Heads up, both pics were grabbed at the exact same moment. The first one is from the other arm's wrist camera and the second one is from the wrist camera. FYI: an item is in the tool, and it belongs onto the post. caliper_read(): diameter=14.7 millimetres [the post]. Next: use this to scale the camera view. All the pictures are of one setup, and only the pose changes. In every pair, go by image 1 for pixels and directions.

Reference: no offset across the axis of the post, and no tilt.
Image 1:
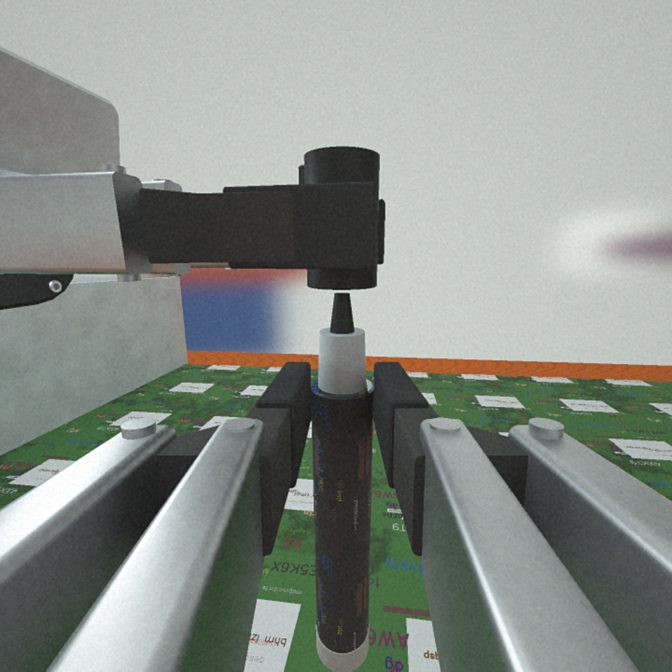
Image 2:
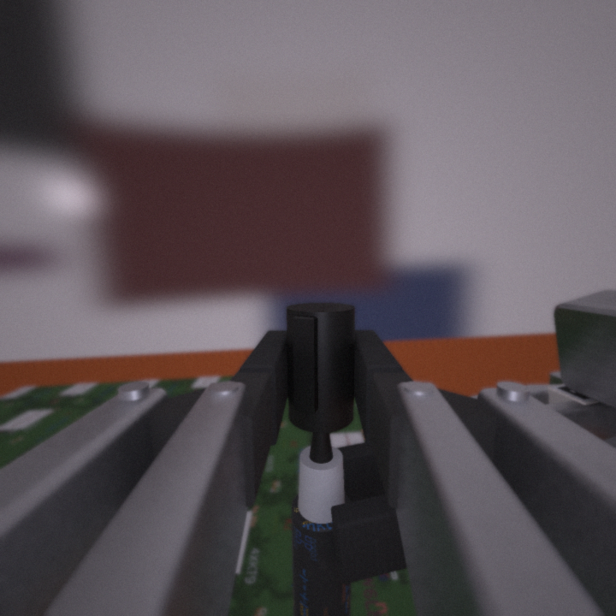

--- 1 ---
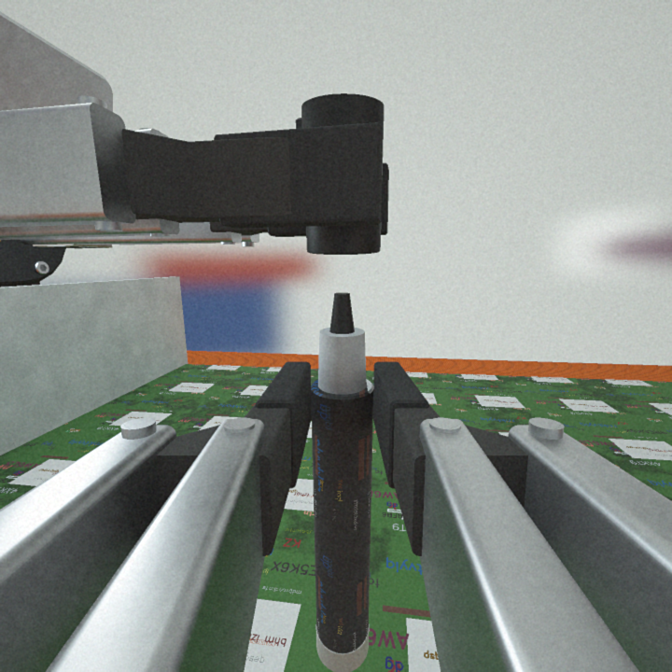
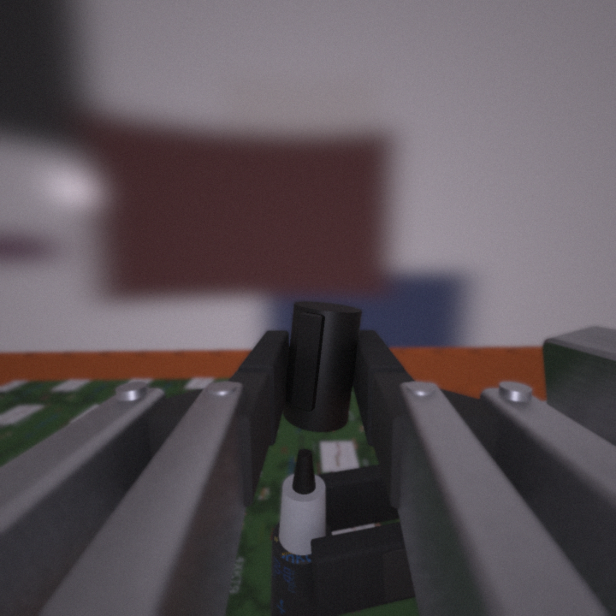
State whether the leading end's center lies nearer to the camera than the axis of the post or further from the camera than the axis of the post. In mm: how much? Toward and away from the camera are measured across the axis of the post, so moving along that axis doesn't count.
nearer, 2.8 mm

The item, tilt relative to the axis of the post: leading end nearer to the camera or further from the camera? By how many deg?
further, 4 degrees
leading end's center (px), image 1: [343, 251]
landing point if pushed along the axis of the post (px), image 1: [343, 294]
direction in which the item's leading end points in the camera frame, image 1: [0.01, 0.95, 0.31]
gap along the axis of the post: 11.6 mm

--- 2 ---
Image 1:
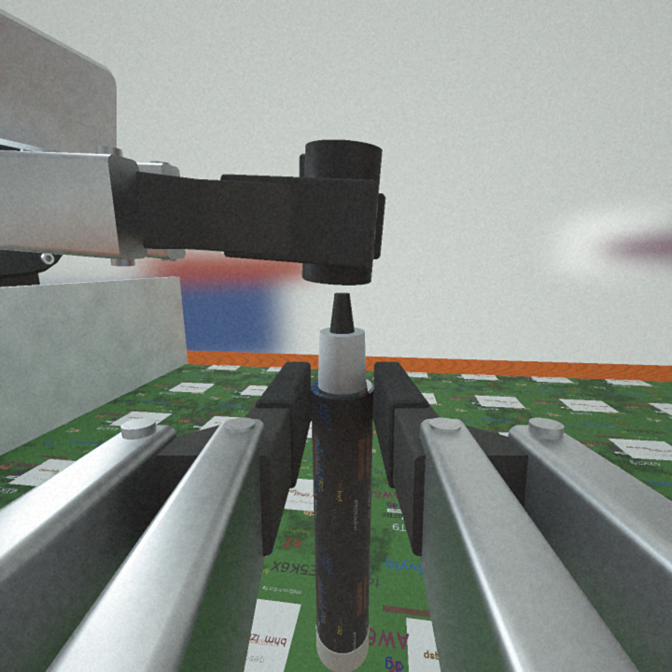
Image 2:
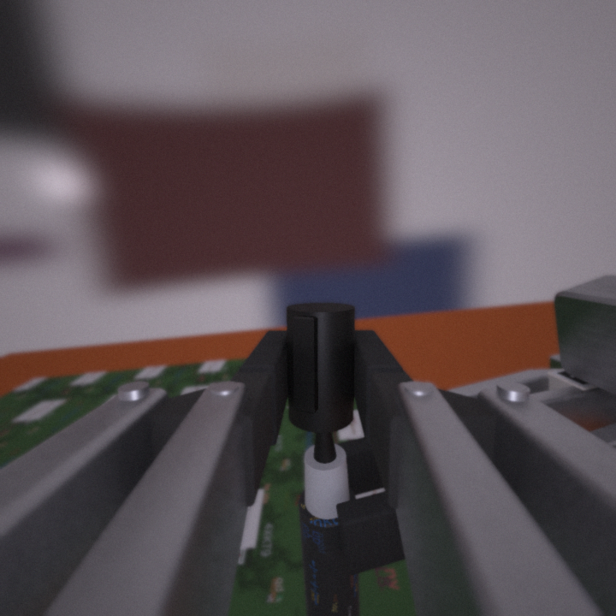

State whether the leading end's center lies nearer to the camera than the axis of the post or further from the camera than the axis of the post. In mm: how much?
further, 0.9 mm

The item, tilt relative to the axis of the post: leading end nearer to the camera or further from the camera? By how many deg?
further, 3 degrees
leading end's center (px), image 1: [336, 279]
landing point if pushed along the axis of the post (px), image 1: [336, 293]
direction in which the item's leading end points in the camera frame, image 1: [-0.06, 0.95, 0.30]
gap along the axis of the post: 3.8 mm

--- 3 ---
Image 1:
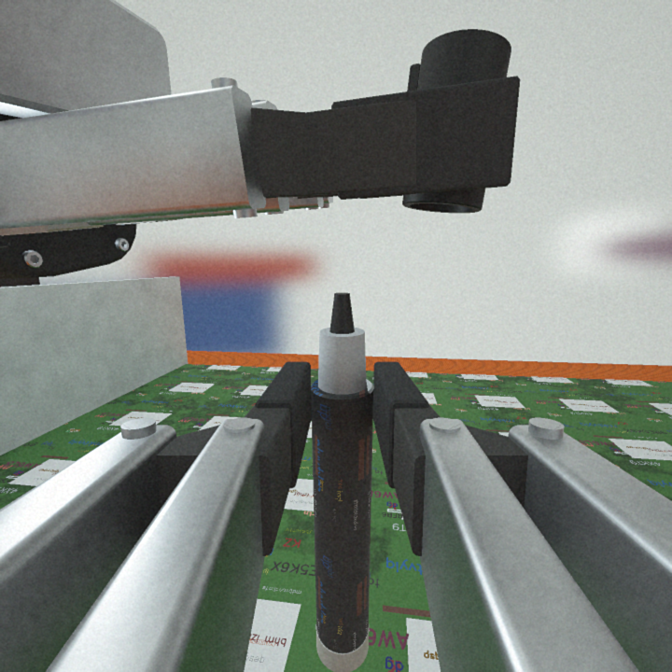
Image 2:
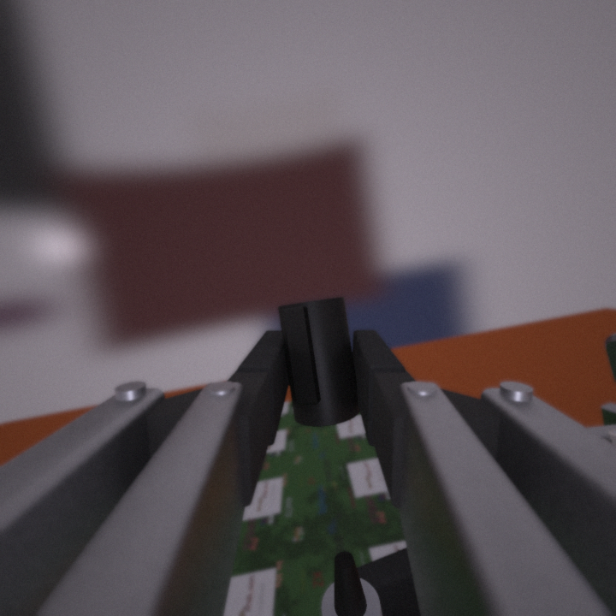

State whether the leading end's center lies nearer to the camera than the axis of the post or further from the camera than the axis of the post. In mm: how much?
nearer, 1.8 mm
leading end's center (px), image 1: [440, 208]
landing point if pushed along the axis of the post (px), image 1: [435, 295]
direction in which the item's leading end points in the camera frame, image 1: [-0.10, 0.96, 0.25]
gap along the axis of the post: 22.3 mm

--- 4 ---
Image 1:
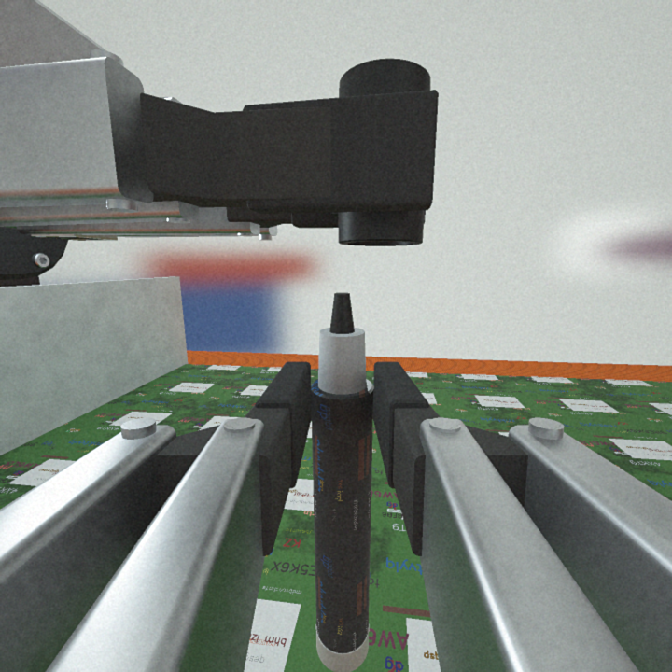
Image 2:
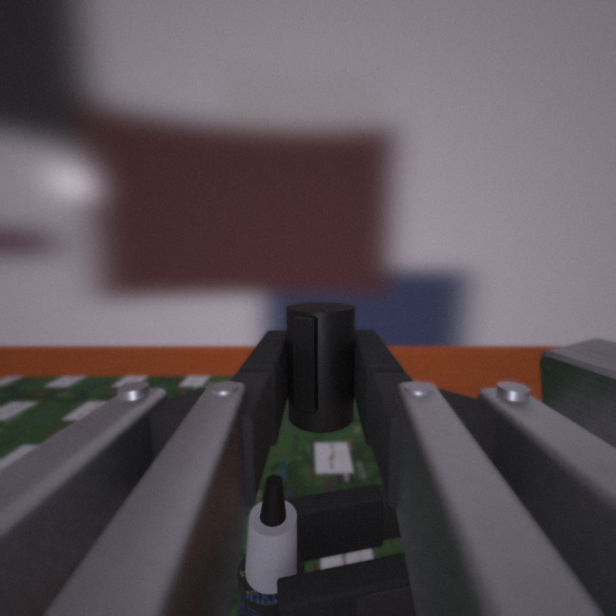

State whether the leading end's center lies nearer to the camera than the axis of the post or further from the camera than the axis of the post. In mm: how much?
nearer, 13.6 mm

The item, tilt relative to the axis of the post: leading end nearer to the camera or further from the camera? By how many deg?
nearer, 3 degrees
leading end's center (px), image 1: [379, 243]
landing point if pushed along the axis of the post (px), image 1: [378, 300]
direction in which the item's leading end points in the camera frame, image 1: [-0.01, 0.98, 0.19]
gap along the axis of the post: 13.5 mm
